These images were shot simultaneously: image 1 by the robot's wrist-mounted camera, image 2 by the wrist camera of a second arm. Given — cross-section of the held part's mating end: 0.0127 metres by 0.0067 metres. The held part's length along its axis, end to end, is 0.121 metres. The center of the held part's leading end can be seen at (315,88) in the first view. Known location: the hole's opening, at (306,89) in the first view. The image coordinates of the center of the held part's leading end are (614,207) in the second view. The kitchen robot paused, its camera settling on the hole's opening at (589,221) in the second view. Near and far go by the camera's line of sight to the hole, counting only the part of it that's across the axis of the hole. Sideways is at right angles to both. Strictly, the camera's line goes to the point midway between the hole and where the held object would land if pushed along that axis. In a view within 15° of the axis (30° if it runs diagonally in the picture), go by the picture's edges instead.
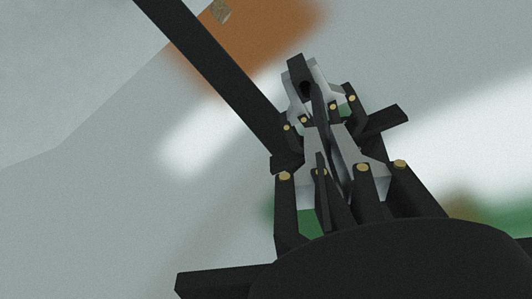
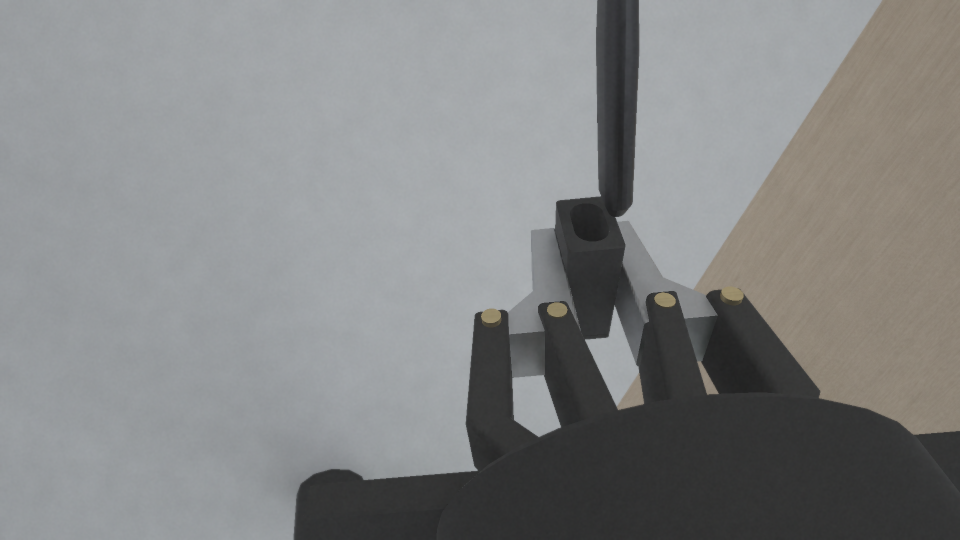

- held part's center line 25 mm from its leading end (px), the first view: (318,107)
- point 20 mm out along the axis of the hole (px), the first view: (311,104)
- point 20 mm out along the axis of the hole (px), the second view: (596,155)
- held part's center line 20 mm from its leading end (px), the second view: (615,136)
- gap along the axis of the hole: 3.8 mm
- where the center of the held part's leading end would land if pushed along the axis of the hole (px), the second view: (613,218)
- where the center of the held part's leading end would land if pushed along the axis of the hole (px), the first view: (314,85)
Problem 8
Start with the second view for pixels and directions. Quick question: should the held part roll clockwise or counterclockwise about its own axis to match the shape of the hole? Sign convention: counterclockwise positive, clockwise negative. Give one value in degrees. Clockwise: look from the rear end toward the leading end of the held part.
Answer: -0.5
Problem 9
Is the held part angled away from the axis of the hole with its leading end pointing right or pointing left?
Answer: right
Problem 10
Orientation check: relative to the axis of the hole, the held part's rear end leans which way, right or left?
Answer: left
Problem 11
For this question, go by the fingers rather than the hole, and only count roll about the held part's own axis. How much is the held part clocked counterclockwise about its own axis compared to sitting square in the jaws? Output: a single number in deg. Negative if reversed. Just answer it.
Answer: 21.9
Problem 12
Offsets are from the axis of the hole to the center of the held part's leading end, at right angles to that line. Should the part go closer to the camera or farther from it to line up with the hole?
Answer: Closer
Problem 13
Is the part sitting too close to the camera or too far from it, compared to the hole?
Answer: Too far
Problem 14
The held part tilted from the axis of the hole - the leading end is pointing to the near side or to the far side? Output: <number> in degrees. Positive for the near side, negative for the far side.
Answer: 0.4
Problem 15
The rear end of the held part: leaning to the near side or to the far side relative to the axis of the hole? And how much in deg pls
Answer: far side, 0.4 degrees
